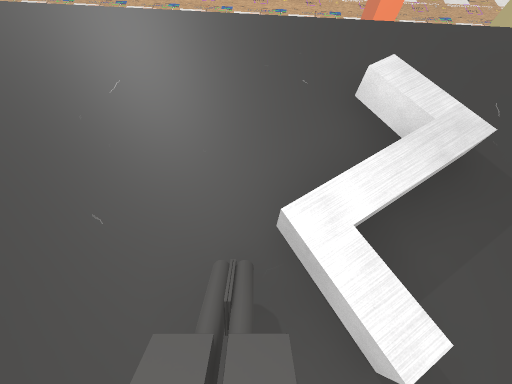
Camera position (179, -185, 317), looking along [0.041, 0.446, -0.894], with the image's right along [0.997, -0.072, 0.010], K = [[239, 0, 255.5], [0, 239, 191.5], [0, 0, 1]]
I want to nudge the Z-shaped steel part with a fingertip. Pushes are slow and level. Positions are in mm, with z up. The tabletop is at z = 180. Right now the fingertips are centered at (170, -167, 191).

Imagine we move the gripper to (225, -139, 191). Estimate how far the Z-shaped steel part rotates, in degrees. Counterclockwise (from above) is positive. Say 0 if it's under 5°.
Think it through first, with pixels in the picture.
The push goes from (233, 273) to (329, 215).
In the picture, it goes mostly right.
The center of mass is at (387, 177).
The push's line passes through the center of mass.
Pushing right, through the center of mass, slides it with almost no turn.
Answer: 0

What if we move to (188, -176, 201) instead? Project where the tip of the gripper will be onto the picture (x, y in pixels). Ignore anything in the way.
(272, 288)
